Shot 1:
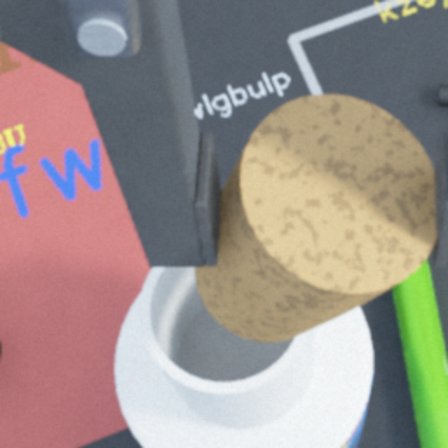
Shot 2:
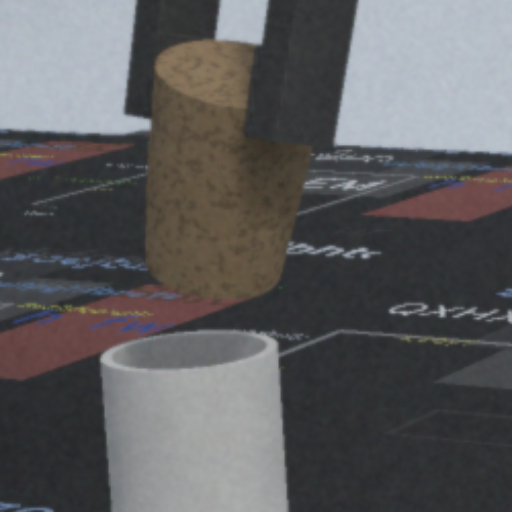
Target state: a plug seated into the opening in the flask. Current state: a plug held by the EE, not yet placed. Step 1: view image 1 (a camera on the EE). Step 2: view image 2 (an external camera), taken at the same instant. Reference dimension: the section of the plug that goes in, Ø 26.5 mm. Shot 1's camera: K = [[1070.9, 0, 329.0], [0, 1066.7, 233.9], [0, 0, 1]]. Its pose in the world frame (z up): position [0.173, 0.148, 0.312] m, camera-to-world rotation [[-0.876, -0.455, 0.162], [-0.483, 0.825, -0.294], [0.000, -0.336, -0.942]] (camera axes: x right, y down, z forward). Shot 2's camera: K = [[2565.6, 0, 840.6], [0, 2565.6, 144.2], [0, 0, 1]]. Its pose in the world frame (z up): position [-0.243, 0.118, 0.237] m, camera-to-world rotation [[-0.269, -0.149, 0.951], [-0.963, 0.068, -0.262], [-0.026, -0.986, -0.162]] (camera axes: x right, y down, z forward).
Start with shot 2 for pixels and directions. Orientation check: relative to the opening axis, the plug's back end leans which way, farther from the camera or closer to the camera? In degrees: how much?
closer, 17°
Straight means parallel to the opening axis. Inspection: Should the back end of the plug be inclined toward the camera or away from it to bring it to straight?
The back end should be inclined 17° away from the camera.
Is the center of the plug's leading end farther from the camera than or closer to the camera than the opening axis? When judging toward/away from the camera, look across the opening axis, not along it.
closer
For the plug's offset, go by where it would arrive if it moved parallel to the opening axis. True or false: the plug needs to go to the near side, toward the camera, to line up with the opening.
False
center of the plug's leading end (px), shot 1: [264, 273]
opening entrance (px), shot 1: [226, 307]
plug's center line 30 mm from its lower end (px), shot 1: [326, 208]
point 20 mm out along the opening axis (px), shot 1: [214, 273]
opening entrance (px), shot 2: [189, 350]
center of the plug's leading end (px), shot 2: [213, 266]
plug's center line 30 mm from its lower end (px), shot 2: [235, 110]
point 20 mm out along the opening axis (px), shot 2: [182, 239]
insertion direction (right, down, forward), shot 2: [0.03, 0.99, 0.16]
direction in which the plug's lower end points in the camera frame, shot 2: [-0.22, 0.90, 0.38]
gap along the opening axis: 15.9 mm
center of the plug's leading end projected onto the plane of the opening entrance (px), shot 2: [219, 356]
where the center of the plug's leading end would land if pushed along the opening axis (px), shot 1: [269, 300]
